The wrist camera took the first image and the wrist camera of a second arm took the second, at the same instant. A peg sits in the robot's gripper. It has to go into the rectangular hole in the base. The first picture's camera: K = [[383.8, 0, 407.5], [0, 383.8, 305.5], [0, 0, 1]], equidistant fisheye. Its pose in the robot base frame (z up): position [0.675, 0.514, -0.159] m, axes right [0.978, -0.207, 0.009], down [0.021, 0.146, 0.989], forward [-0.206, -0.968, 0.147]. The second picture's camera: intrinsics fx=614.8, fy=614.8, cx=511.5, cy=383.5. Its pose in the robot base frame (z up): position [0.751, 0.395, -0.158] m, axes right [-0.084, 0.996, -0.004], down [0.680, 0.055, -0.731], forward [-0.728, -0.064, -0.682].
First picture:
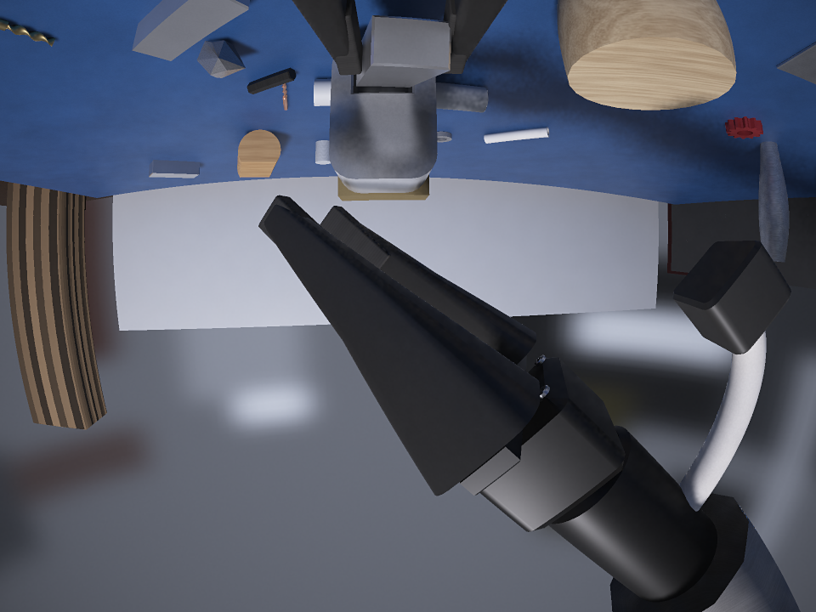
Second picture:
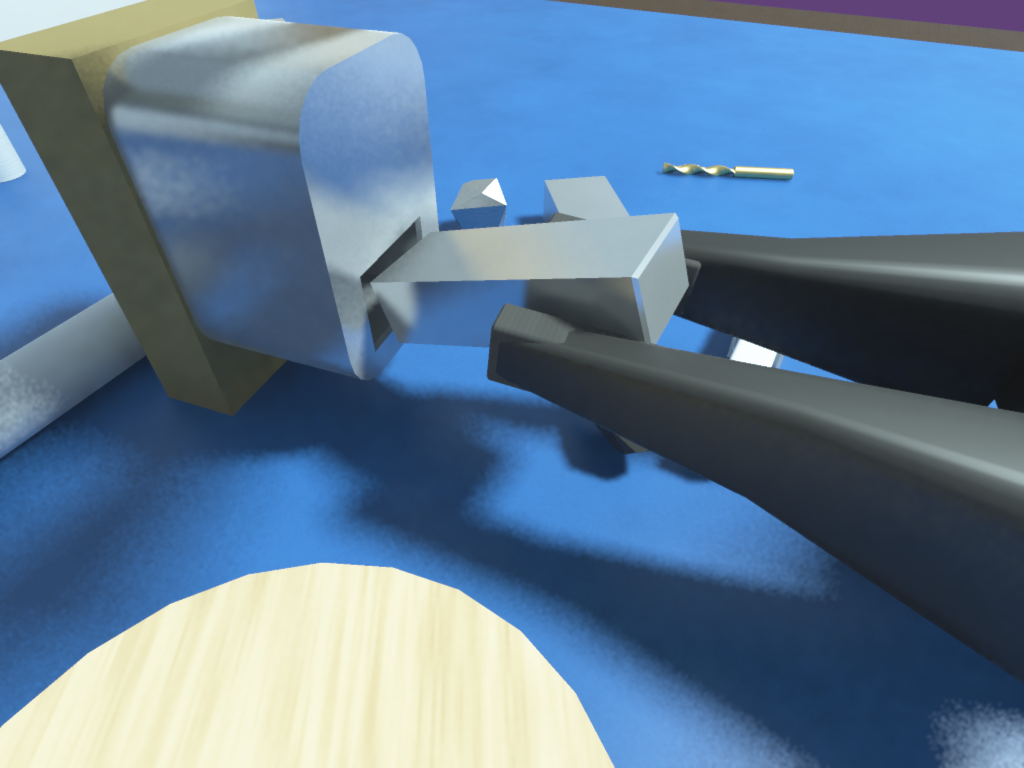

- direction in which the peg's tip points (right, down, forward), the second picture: [-0.83, -0.07, 0.55]
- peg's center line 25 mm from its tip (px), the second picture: [499, 285]
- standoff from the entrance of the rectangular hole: 3.9 mm
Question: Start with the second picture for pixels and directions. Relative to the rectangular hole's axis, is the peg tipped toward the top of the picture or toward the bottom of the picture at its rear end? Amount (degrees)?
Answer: 10° up
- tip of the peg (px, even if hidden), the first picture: [383, 69]
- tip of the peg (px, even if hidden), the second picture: [412, 286]
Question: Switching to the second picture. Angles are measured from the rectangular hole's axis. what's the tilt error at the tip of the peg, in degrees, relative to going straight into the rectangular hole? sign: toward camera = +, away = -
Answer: -18°
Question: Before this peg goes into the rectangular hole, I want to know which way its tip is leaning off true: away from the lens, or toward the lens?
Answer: Away from the lens
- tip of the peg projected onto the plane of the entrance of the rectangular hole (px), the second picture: [397, 283]
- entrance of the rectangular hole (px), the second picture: [398, 282]
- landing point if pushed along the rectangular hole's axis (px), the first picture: [383, 73]
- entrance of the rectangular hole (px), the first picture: [382, 73]
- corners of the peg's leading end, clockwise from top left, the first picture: [358, 53], [408, 55], [407, 86], [357, 84]
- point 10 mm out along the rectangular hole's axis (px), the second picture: [436, 290]
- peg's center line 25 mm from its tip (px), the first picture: [392, 60]
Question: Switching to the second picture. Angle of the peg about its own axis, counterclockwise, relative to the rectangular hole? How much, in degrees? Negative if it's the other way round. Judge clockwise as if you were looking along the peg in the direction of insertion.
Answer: 0
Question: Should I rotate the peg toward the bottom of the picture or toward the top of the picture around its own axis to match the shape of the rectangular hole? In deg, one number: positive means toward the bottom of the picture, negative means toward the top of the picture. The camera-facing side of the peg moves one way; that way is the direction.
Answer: 0
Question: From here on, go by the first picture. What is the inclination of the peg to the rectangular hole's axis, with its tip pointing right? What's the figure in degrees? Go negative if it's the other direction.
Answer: -8
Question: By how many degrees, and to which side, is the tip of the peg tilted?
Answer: 8° to the left
